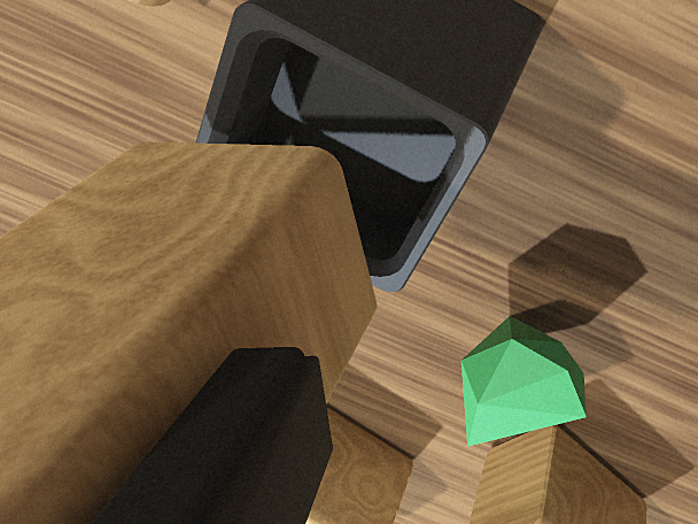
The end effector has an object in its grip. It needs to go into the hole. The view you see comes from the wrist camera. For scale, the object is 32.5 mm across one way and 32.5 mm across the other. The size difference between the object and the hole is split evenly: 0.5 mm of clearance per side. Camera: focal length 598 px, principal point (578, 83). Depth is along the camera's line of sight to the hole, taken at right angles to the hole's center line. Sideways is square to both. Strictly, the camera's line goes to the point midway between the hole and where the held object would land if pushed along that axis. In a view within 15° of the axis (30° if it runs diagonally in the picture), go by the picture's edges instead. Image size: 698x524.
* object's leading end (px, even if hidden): (261, 232)
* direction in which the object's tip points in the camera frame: [0.11, -0.44, 0.89]
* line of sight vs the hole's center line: 45°
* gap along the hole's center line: 0.99 cm
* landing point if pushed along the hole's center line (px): (296, 192)
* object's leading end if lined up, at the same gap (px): (293, 203)
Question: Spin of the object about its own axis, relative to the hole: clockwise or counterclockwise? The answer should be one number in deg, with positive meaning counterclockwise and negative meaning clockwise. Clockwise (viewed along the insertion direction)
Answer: 32
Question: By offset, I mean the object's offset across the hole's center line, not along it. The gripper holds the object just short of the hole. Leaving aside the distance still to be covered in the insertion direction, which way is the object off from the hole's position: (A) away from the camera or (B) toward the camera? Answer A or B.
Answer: A
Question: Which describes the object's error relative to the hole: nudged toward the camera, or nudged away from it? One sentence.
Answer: It's nudged away from the camera.
